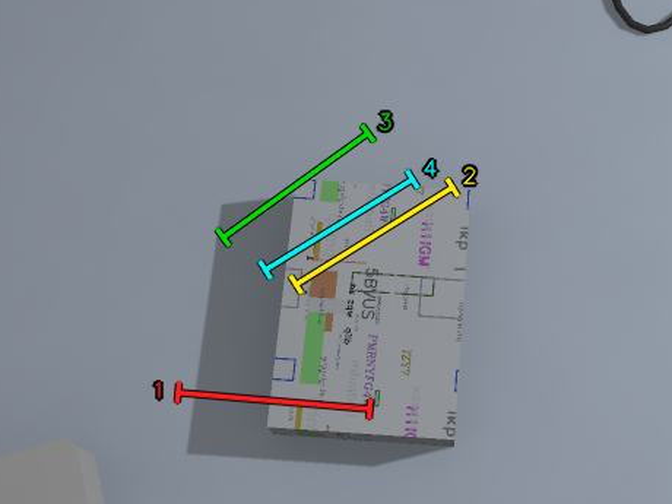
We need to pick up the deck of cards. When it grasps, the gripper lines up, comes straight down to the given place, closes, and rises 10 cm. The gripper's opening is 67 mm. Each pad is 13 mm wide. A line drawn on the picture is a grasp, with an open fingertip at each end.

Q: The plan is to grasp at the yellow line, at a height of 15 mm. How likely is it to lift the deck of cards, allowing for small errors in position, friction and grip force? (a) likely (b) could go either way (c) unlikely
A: c
